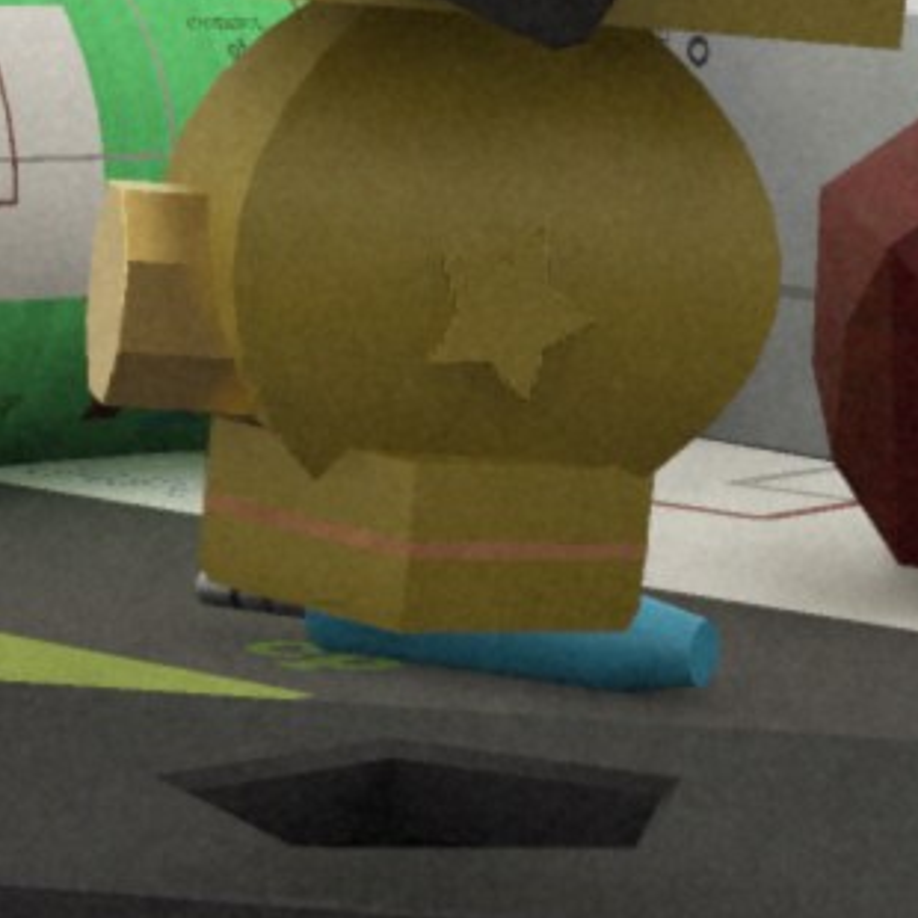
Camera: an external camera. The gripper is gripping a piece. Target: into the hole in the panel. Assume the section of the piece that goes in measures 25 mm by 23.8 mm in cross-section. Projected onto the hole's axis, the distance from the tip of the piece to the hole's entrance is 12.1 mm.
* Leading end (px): [421, 594]
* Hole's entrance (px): [432, 795]
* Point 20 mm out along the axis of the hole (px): [444, 454]
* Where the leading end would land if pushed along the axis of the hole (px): [414, 802]
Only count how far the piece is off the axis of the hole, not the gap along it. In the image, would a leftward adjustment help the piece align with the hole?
No
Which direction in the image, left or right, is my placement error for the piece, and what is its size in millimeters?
Left, 1.0 mm
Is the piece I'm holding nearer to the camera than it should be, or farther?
It's nearer than it should be.
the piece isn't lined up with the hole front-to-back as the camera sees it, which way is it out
forward, toward the camera
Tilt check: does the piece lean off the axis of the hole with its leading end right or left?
Left
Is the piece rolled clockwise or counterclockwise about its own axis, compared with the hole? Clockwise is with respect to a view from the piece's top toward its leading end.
Counterclockwise
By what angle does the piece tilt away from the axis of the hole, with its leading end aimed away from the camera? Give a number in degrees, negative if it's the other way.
1
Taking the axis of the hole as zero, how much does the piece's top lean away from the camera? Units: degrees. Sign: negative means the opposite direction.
-1
